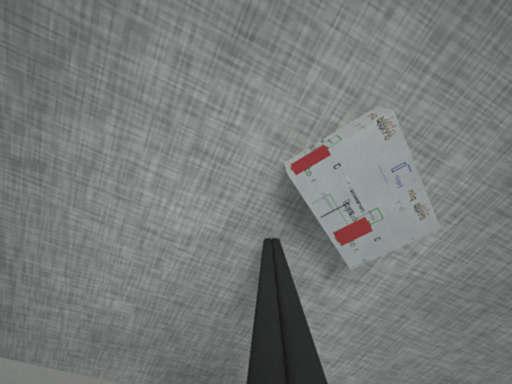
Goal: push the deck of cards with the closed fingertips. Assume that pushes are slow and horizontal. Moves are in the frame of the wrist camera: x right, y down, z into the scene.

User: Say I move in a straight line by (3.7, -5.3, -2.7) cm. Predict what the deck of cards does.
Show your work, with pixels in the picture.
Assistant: The push goes from (271, 241) to (341, 155).
In the picture, it goes mostly up.
The center of mass is at (363, 196).
The push's line passes left of the center of mass.
Pushing up, left of the center of mass, turns it clockwise.
Answer: It slides, and turns clockwise by about 40° (seen from above).
